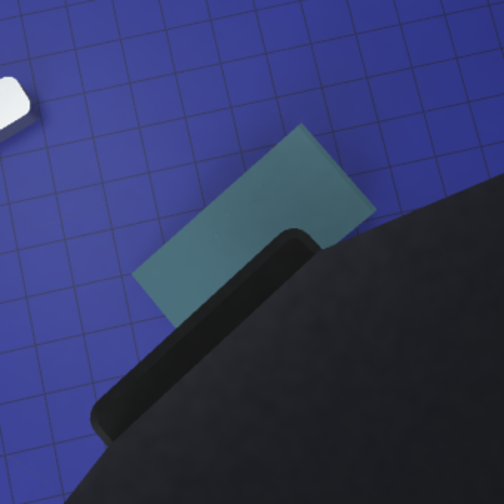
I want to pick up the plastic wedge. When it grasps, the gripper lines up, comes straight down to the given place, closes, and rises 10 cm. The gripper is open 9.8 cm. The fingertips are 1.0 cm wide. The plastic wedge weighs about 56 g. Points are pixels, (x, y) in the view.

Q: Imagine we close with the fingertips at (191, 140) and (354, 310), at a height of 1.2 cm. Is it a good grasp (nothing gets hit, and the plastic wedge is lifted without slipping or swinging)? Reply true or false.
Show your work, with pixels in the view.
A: Way in: clear.
The fingers overlap it by 0.7 cm from their tips.
Width at the pads: 4.6 cm
Once gripped, the pads press on it head-on.
Weight: about 56 g
Center of mass: (270, 225), 0.1 cm horizontally from the middle of where it's gripped
The pads can hold that.
Answer: true
